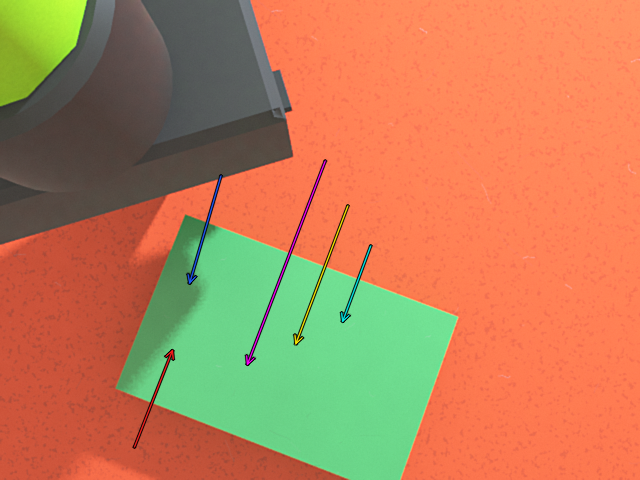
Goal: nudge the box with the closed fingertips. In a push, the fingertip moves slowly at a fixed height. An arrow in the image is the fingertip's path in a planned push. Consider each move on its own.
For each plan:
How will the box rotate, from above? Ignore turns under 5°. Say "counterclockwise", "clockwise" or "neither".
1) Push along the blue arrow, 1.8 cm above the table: counterclockwise
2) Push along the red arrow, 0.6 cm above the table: clockwise
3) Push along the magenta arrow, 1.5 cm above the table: counterclockwise
